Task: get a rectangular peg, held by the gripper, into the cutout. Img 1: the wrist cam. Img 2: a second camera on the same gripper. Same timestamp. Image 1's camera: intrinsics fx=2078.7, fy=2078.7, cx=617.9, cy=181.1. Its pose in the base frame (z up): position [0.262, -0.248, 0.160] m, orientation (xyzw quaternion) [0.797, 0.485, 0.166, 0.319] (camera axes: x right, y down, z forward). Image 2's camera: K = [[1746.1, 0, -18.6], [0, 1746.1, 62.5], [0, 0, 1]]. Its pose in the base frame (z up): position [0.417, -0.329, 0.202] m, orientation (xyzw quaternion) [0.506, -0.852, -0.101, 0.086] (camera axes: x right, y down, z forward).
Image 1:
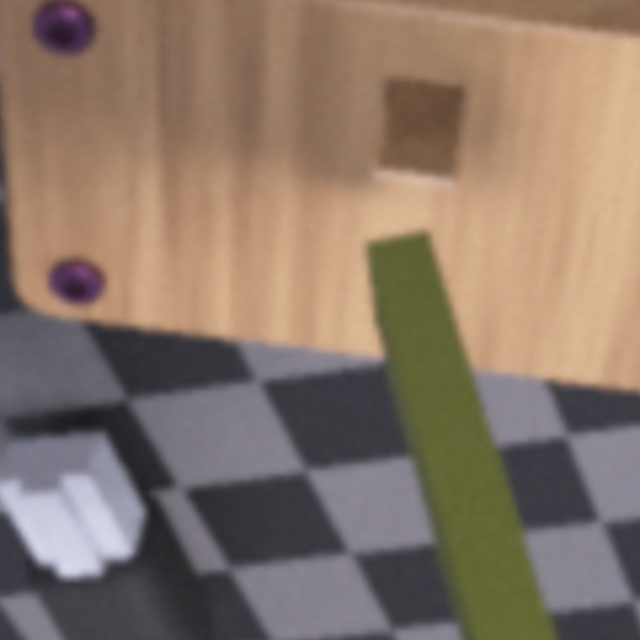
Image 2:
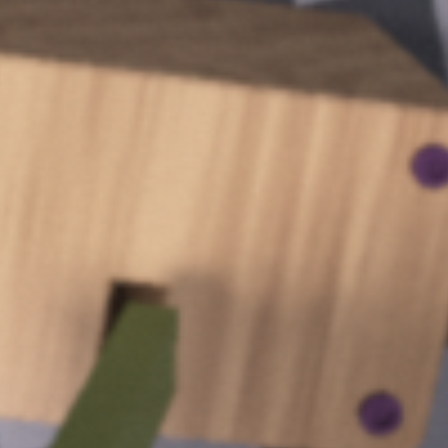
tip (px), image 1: (400, 275)
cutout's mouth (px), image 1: (419, 132)
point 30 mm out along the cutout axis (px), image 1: (367, 432)
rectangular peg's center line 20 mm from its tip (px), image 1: (461, 485)
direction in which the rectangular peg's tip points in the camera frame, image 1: [-0.28, -0.66, 0.70]
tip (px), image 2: (152, 347)
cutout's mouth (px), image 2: (132, 327)
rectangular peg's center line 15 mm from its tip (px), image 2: (120, 413)
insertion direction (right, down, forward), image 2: [-0.04, -0.26, 0.96]
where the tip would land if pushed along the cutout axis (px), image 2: (135, 296)
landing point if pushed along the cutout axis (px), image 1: (419, 165)

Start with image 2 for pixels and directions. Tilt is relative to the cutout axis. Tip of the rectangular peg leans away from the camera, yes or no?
Yes

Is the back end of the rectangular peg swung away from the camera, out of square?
No

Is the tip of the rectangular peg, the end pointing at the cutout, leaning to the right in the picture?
Yes

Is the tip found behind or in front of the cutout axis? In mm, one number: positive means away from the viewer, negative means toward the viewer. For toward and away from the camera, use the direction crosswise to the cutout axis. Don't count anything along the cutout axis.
-3

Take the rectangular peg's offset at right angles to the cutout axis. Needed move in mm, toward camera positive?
-3 mm

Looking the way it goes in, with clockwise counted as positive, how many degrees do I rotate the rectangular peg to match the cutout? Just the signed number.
+8

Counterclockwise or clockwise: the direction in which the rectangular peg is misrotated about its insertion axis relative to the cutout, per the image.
counterclockwise
